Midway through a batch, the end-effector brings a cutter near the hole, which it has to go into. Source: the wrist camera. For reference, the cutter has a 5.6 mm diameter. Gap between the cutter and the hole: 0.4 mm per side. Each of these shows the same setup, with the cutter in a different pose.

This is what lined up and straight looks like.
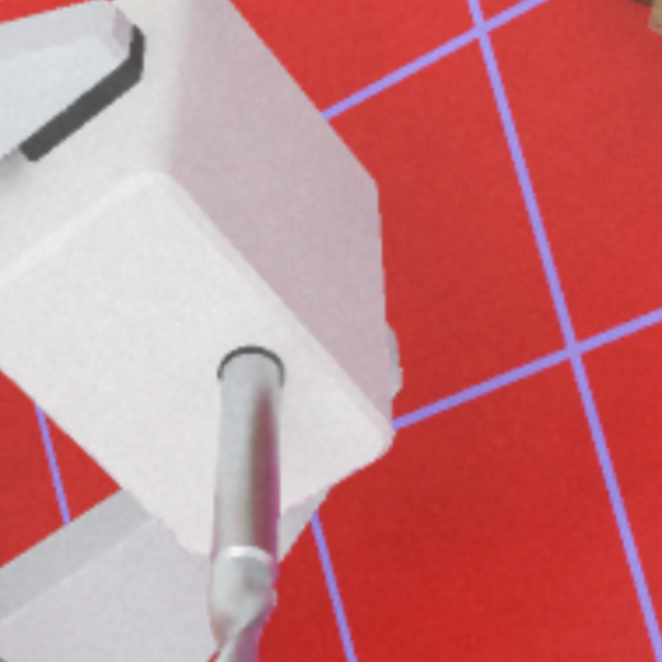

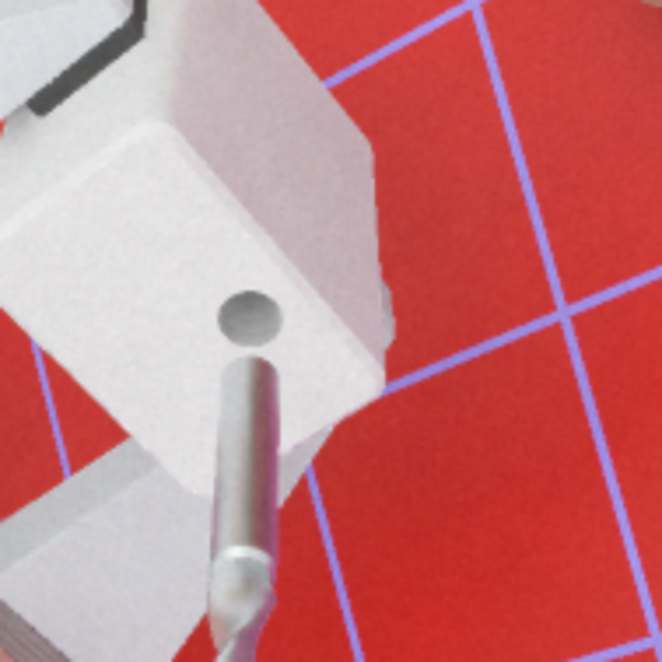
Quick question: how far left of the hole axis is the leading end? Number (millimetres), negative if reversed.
-0.3

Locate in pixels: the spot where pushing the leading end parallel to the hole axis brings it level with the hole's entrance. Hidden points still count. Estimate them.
(252, 322)

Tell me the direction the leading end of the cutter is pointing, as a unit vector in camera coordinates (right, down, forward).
[0.00, -0.66, 0.76]

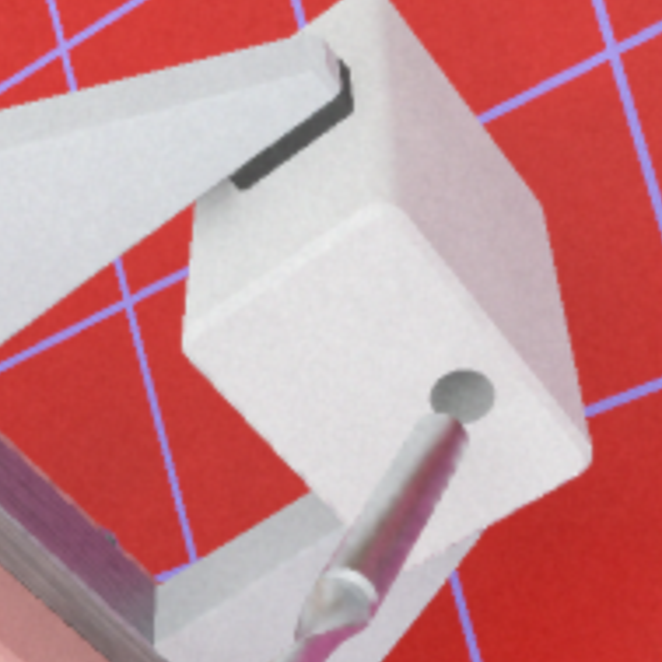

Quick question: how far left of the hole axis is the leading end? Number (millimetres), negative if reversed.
2.4

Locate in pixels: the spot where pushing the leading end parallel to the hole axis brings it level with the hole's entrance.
(437, 394)

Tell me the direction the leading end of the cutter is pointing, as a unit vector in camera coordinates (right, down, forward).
[0.34, -0.54, 0.77]

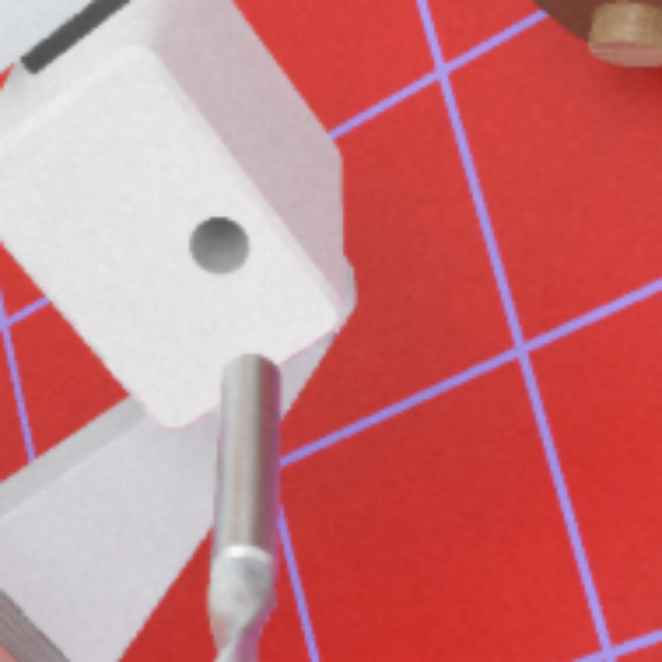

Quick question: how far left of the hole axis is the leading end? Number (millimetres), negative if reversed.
-4.4

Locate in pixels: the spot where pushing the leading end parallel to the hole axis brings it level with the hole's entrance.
(259, 266)

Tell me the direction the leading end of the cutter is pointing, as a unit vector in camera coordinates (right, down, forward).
[0.01, -0.66, 0.75]

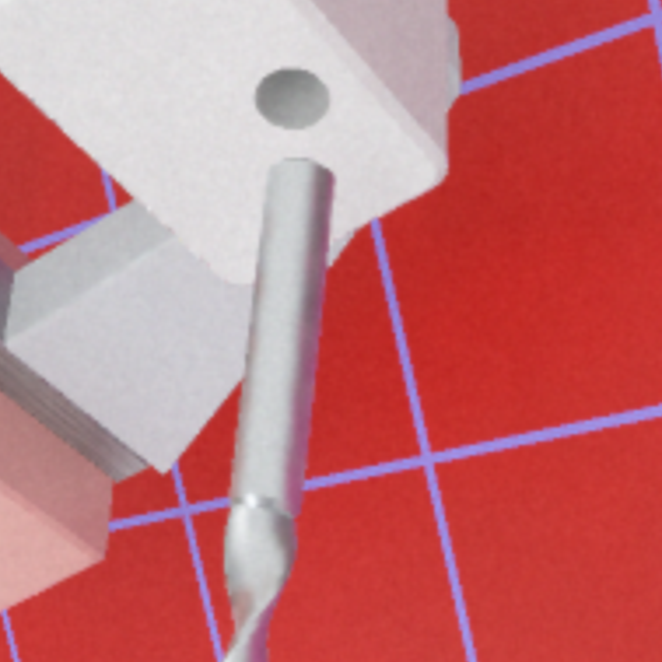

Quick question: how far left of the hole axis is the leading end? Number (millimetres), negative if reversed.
-1.2

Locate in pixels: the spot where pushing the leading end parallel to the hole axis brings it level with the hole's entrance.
(307, 91)

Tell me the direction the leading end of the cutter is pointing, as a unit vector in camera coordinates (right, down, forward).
[0.10, -0.96, 0.26]

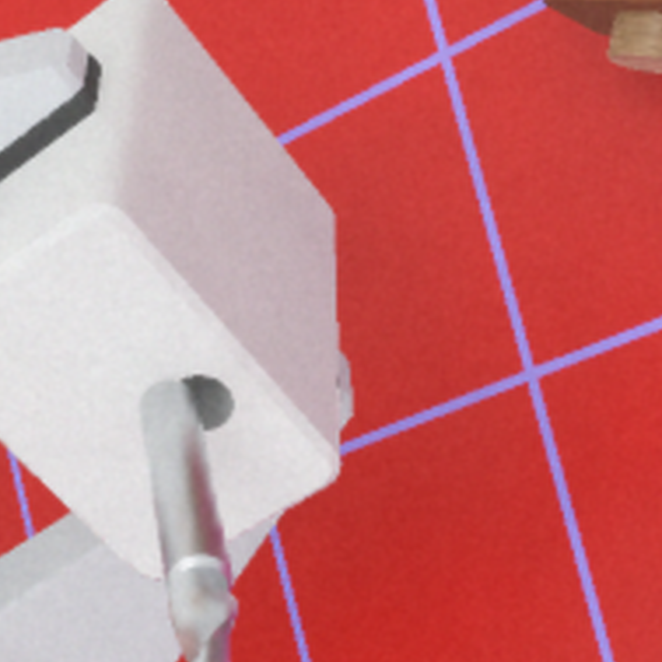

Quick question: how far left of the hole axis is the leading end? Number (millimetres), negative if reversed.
3.1

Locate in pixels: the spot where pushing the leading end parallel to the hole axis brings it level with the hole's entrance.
(167, 400)

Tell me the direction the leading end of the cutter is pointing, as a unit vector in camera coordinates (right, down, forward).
[-0.14, -0.61, 0.78]

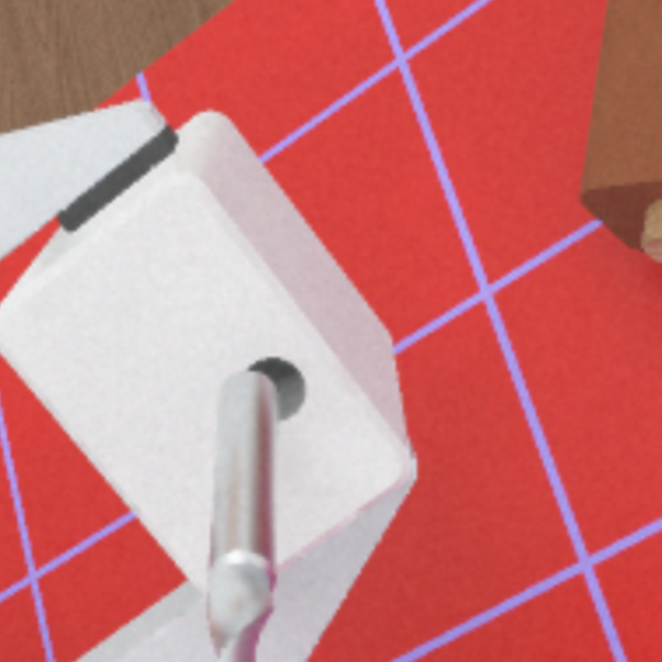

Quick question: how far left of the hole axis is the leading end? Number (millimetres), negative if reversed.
2.3

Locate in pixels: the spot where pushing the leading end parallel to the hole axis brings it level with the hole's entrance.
(249, 384)

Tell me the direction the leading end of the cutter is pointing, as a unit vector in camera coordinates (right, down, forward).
[0.00, -0.63, 0.78]

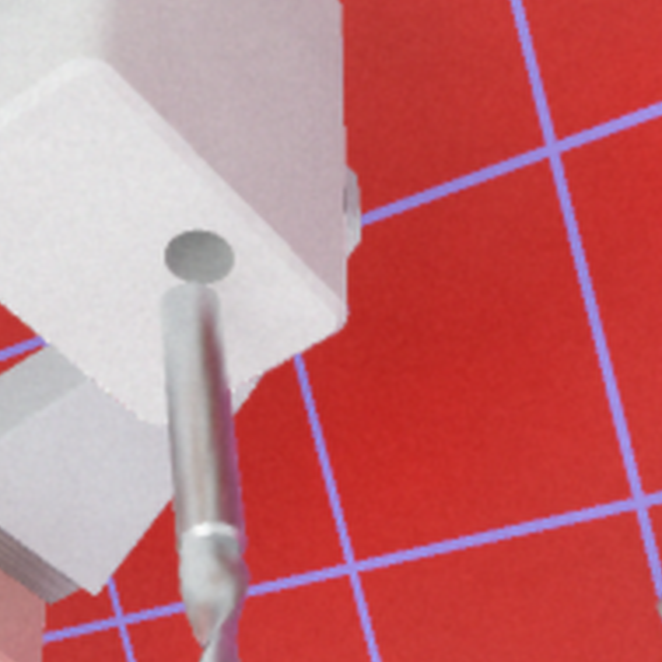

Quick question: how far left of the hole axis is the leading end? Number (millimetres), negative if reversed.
0.6

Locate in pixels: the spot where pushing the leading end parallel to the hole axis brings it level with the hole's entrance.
(191, 274)

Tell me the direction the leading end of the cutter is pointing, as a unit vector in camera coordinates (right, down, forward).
[-0.10, -0.79, 0.61]
